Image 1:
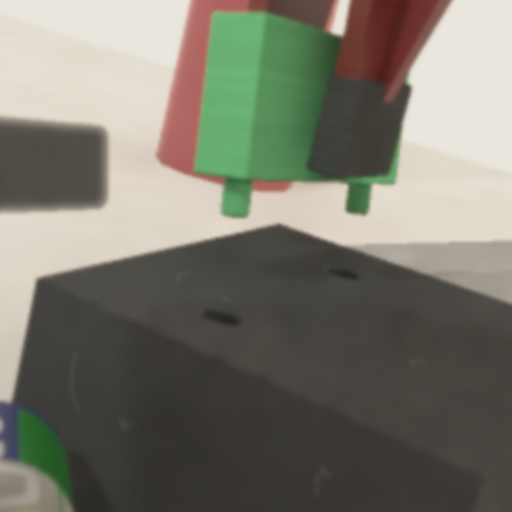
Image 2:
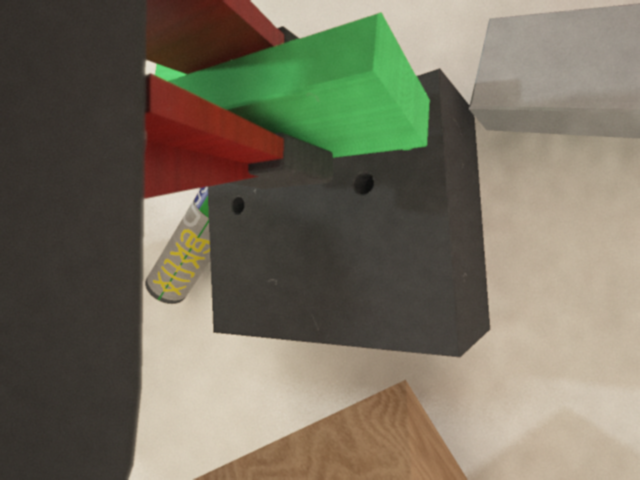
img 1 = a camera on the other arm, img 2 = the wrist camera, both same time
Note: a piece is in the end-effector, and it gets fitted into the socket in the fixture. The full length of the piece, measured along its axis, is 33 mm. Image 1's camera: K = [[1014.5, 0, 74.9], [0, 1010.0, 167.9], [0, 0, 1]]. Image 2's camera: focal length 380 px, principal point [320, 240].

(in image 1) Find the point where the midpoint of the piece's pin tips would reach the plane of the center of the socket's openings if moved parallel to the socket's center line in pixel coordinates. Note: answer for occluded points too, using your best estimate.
[288, 264]

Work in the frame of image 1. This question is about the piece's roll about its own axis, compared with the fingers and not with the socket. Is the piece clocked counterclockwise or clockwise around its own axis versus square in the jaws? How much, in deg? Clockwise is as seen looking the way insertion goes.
0 degrees

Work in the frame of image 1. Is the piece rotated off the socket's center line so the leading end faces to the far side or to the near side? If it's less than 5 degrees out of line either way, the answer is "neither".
near side

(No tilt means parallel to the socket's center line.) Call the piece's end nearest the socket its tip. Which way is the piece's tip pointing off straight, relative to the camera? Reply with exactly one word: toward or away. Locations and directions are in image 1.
toward

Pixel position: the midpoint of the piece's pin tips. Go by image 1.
[301, 215]

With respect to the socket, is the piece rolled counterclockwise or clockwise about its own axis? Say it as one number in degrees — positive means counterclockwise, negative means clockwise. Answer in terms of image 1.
-4

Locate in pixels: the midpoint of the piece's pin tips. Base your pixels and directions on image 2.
[318, 152]

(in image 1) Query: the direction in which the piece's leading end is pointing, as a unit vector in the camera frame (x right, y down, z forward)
[-0.11, 0.99, 0.06]

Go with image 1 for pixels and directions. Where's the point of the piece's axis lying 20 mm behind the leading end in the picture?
[314, 107]

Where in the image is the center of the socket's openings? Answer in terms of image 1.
[288, 292]

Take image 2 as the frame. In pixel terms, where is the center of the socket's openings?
[293, 195]

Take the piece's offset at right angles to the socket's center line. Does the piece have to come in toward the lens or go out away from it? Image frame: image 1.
in

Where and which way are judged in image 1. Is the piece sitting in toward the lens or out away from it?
out

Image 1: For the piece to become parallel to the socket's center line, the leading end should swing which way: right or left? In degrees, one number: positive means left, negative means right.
7

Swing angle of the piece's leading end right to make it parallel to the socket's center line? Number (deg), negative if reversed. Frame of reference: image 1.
-7

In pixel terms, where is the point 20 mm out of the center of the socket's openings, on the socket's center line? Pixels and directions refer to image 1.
[317, 179]

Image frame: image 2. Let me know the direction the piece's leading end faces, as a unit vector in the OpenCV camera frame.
[0.51, 0.18, 0.84]

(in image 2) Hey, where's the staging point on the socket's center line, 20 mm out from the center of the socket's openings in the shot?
[244, 187]

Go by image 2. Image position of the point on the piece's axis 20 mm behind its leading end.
[269, 117]

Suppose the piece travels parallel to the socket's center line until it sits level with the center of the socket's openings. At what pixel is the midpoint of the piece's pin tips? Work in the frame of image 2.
[338, 159]

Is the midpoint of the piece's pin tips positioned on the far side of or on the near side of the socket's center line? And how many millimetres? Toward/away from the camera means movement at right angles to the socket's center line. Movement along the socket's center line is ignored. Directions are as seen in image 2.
12.6 mm to the near side

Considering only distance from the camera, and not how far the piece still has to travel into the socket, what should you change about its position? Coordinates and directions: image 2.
Move it farther from the camera
